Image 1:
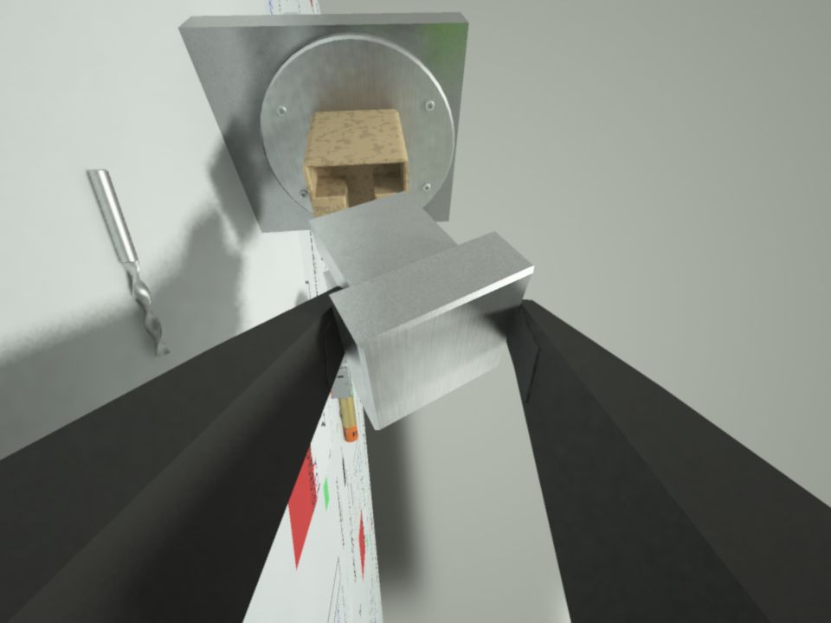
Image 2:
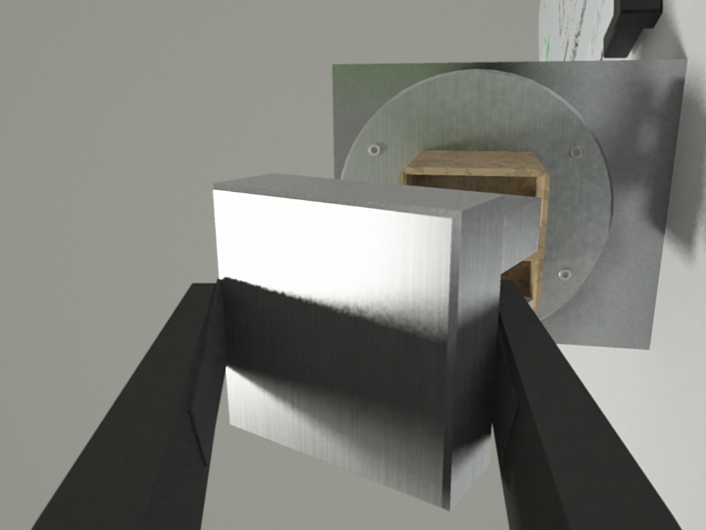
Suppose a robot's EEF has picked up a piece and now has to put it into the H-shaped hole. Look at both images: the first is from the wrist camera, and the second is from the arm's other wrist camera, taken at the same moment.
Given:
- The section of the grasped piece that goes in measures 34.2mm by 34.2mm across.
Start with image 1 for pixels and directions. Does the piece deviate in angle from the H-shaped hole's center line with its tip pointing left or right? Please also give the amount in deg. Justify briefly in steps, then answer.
Tip at (363, 243)
50 mm back along its center line: (435, 342)
If it were straight, that would be at (367, 360)
The difference has a component of 69.0 px right
At about 3.52 px/mm, that's 69.0 / 3.52 = 19.6 mm
Its back end leans asin(19.6 / 50) = 23° that way, so its tip points left
Answer: 23° left

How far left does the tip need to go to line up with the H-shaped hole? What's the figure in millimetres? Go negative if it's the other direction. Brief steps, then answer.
Tip at (363, 243), H-shaped hole at (361, 207)
Gap along the axis ≈ 22.4 mm
Pushed straight in, it lands at (362, 207)
Its miss has a component of 0.6 px right
Scale that way ≈ 2.49 px/mm
Offset = 0.6 / 2.49 = 0.2 mm
Answer: 0.2

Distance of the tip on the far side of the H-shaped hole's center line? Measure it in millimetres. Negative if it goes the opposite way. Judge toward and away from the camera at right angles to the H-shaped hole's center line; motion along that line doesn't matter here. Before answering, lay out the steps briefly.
Image 1: tip at (363, 243), H-shaped hole at (361, 207)
Image 2: tip at (466, 262), H-shaped hole at (469, 241)
Let g be the gap along the axis, d the offset away from image 1's camera, and s the offset to the right in image 1
s ≈ 0.2 mm
In image 1 it looks 12.8 mm out along the axis: 0.56 g + 0.83 d = 12.8
In image 2 it looks 5.0 mm out along the axis: 0.24 g - 0.97 d - 0.02 s = 5.0
Solving: g = 22.3 mm, d = 0.4 mm
Answer: 0.4
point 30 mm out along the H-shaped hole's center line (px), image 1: (362, 256)
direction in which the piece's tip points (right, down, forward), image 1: [-0.50, -0.68, 0.54]
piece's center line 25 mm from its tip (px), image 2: (414, 289)
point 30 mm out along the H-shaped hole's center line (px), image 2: (466, 272)
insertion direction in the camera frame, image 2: [0.19, -0.28, 0.94]
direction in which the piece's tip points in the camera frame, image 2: [0.56, -0.24, 0.79]
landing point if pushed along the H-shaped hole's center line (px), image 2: (469, 240)

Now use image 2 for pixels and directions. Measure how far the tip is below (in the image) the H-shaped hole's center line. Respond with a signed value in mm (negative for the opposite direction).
-0.3
